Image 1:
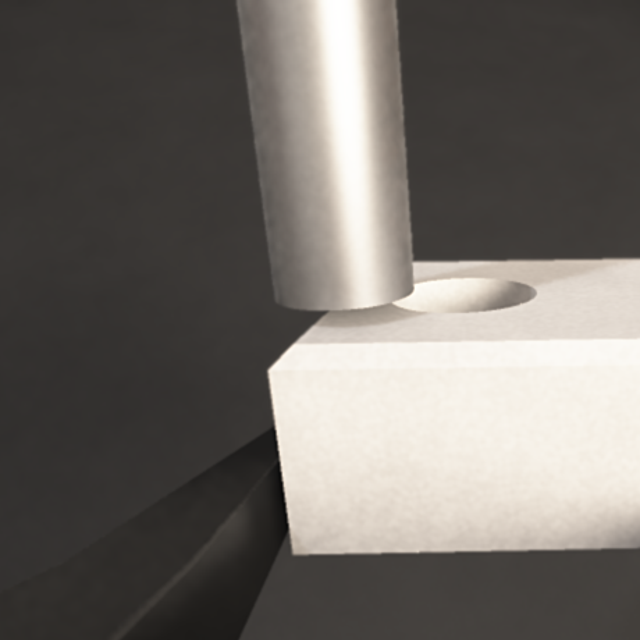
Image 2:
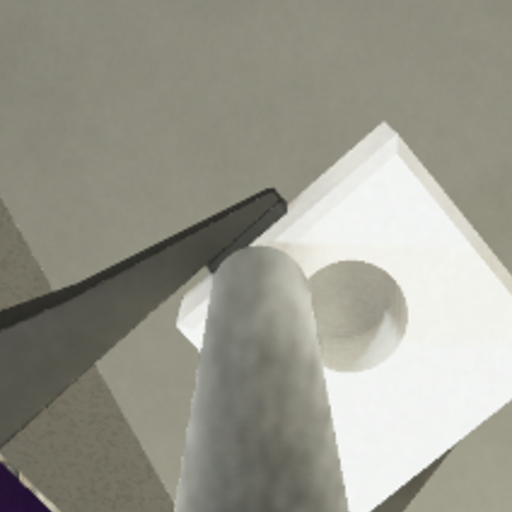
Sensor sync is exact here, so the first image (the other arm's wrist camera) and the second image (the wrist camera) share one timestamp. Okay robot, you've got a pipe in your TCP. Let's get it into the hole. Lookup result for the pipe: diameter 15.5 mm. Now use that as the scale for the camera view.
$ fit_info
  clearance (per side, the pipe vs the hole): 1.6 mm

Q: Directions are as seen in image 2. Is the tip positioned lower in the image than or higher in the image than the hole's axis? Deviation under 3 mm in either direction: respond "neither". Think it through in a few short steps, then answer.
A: Tip at (260, 294), hole at (350, 317)
Gap along the axis ≈ 2.2 mm
Pushed straight in, it lands at (260, 291)
Its miss has a component of 27.5 px up in the image
Scale that way ≈ 6.13 px/mm
Offset = 27.5 / 6.13 = 4.5 mm
Answer: Higher
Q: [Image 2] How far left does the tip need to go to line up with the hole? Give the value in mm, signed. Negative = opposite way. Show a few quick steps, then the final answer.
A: Tip at (260, 294), hole at (350, 317)
Gap along the axis ≈ 2.2 mm
Pushed straight in, it lands at (260, 291)
Its miss has a component of 90.2 px left
Scale that way ≈ 6.26 px/mm
Offset = 90.2 / 6.26 = 14.4 mm
Answer: -14.4
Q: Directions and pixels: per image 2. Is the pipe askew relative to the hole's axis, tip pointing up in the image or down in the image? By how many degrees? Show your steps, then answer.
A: Tip at (260, 294)
50 mm back along its center line: (260, 393)
If it were straight, that would be at (260, 393)
The difference has a component of 0.0 px down in the image
At about 8.14 px/mm, that's 0.0 / 8.14 = 0.0 mm
Its tail end leans asin(0.0 / 50) = 0° that way
Answer: 0°
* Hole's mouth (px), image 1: (464, 293)
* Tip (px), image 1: (346, 293)
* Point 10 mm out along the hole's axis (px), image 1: (460, 215)
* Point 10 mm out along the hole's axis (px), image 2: (355, 333)
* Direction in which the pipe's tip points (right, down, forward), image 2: [-0.05, -0.35, 0.94]
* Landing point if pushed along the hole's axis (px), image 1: (348, 311)
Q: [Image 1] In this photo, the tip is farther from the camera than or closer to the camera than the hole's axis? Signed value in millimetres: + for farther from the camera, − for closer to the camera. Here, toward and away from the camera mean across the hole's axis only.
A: -5.7
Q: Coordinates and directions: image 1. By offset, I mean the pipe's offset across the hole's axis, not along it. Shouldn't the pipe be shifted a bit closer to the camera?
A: No
